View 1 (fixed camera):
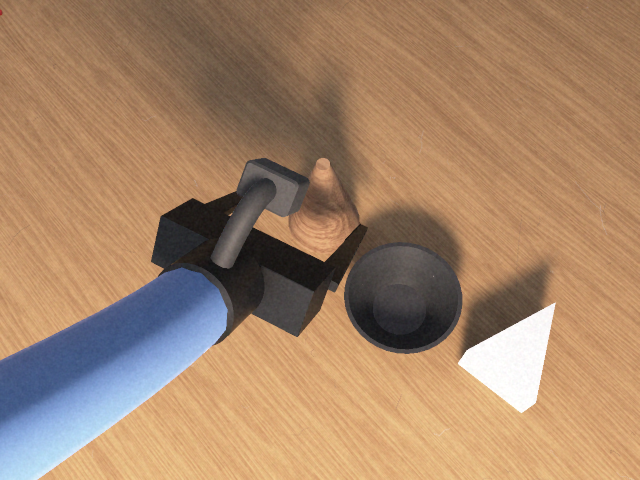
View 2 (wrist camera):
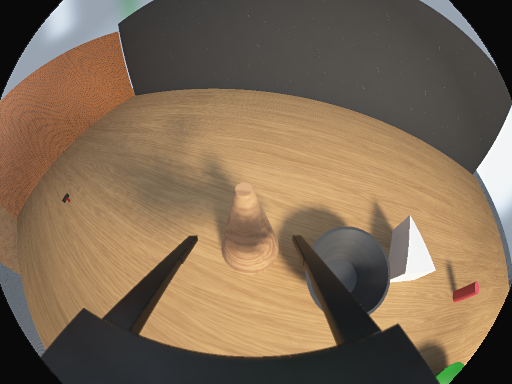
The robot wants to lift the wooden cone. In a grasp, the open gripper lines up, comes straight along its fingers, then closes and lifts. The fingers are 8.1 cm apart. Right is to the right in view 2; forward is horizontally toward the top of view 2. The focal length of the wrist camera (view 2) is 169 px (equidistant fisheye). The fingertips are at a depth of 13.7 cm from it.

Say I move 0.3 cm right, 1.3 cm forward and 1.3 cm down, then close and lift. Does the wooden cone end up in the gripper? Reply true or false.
true

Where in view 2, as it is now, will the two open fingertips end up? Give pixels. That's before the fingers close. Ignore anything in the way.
(206, 231) and (291, 230)
